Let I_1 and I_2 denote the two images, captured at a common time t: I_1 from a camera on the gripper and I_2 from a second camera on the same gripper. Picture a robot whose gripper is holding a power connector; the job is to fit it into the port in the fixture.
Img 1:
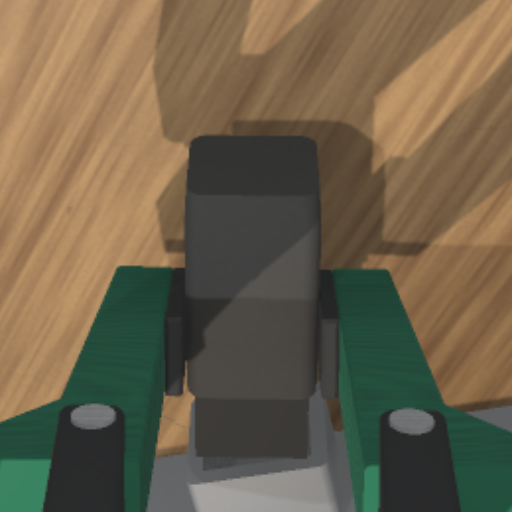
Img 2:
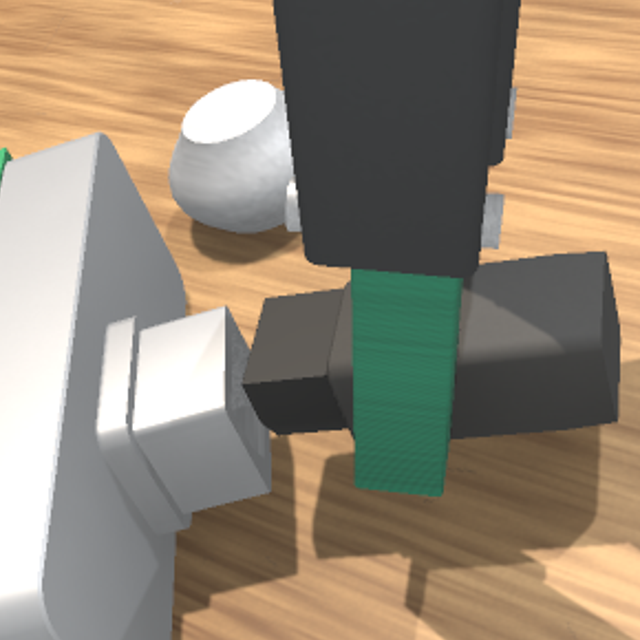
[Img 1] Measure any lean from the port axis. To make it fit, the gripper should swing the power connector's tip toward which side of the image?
Right

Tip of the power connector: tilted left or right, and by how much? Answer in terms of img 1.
Left by 12.0°

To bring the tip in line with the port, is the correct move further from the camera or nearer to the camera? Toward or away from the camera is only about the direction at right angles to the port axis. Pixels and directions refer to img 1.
further

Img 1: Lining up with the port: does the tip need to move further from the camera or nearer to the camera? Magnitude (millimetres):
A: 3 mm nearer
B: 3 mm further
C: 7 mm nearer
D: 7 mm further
B
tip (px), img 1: x=251, y=427
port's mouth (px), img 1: x=256, y=430
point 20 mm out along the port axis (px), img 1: x=228, y=327
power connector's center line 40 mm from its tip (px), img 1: x=252, y=197
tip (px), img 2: x=268, y=373
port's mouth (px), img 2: x=248, y=398
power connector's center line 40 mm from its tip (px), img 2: x=569, y=341
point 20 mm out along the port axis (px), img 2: x=389, y=360
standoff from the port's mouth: 4 mm
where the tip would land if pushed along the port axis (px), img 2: x=239, y=381
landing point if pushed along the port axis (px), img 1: x=257, y=448
